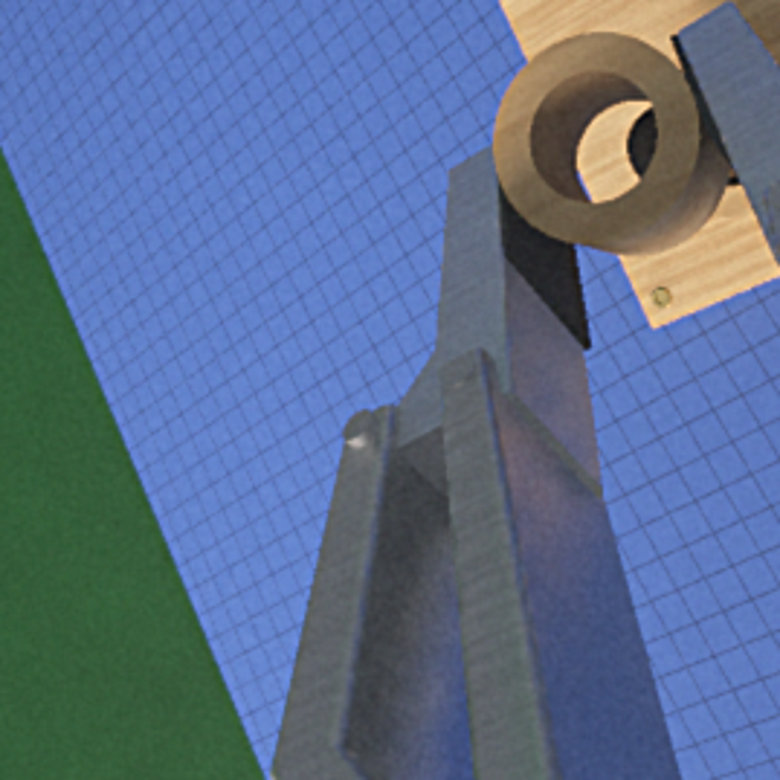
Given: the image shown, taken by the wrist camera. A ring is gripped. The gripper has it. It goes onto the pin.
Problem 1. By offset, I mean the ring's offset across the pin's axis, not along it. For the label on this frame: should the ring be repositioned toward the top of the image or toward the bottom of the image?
Top
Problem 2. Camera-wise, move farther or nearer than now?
Nearer
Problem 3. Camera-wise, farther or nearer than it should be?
Farther
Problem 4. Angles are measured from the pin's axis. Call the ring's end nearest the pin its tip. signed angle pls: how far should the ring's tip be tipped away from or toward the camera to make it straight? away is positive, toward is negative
-8°
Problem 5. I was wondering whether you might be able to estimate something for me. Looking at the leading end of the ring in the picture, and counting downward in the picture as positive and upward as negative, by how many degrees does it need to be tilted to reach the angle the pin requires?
-12°
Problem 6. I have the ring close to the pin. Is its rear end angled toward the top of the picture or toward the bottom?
Top
